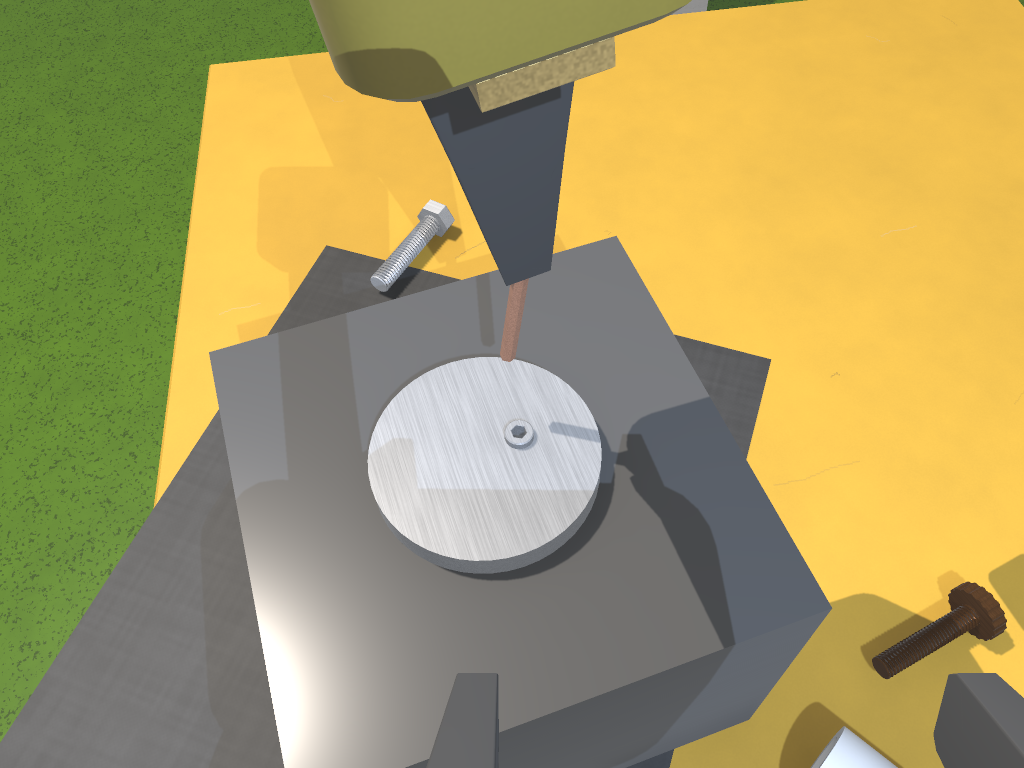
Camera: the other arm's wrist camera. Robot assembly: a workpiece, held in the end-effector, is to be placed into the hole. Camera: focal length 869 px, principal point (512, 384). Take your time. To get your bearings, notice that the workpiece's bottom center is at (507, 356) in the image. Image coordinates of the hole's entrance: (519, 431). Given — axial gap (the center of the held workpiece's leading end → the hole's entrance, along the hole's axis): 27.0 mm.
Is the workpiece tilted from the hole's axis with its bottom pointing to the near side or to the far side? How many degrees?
Near side, 2°
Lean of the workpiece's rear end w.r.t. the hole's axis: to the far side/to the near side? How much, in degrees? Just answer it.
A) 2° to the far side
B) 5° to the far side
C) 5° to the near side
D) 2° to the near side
A
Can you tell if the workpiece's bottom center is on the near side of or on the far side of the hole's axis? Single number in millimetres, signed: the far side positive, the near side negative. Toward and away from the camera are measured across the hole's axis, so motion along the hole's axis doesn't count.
10
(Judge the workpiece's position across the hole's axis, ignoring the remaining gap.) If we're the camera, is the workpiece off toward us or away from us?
away from us
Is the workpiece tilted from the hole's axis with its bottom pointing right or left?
Left
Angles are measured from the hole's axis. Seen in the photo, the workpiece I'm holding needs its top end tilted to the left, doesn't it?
Yes
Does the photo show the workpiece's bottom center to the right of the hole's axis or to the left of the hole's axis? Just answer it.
Left
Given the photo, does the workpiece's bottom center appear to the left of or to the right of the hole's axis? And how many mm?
Left, 2 mm
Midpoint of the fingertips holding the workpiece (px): (520, 262)
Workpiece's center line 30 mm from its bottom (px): (518, 286)
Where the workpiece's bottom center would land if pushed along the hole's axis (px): (511, 406)
